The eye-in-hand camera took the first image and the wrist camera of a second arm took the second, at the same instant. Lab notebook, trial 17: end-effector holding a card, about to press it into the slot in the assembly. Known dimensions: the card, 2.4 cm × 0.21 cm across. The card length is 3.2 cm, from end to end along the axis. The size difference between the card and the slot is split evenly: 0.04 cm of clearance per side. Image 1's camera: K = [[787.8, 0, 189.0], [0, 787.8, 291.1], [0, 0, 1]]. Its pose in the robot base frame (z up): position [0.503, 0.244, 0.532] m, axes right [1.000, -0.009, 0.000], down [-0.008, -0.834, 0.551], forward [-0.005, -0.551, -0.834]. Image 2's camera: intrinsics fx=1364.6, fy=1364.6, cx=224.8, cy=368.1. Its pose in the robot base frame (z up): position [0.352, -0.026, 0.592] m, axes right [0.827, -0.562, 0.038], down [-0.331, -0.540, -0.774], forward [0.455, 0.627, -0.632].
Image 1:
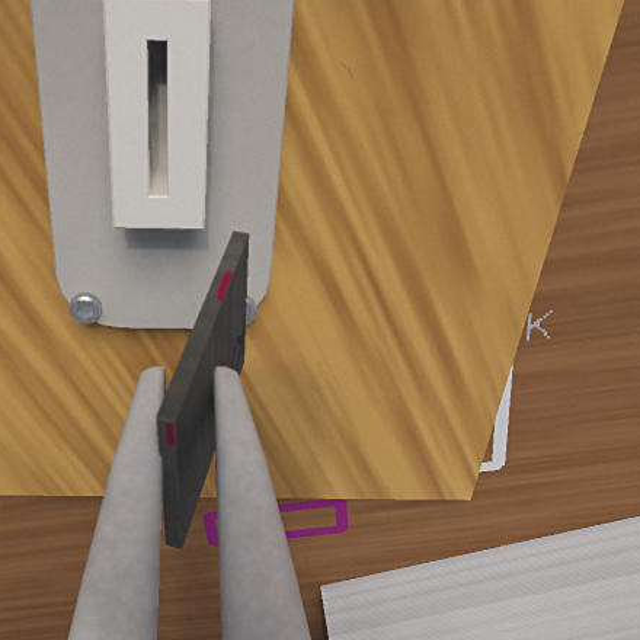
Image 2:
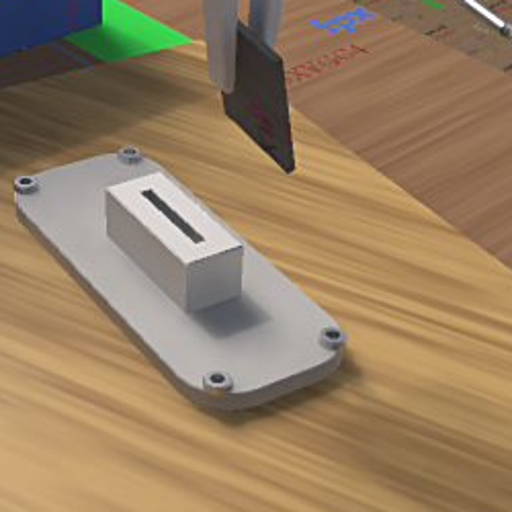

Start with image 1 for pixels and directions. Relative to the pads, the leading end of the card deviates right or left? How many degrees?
right, 17°
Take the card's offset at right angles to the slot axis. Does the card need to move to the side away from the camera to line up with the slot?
No
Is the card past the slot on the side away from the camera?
Yes
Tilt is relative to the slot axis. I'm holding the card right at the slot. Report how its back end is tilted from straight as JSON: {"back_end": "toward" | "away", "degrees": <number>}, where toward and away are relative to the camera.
{"back_end": "away", "degrees": 8}
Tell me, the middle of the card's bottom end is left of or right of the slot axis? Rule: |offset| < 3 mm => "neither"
right
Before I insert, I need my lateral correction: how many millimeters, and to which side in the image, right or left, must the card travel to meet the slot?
11 mm, left
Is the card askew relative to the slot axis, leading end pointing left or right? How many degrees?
right, 17°
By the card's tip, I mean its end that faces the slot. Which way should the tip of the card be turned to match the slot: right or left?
Left
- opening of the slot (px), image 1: (157, 123)
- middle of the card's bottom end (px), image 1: (239, 300)
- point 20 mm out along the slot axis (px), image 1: (152, 179)
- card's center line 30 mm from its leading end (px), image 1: (175, 475)
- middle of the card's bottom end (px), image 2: (259, 141)
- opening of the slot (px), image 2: (172, 215)
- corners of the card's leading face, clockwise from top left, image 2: (224, 113), (232, 109), (295, 170), (287, 175)
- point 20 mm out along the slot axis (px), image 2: (173, 139)
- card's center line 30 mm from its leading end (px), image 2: (244, 36)
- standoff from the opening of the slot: 24 mm
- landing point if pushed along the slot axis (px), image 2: (253, 234)
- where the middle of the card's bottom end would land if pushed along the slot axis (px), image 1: (231, 217)
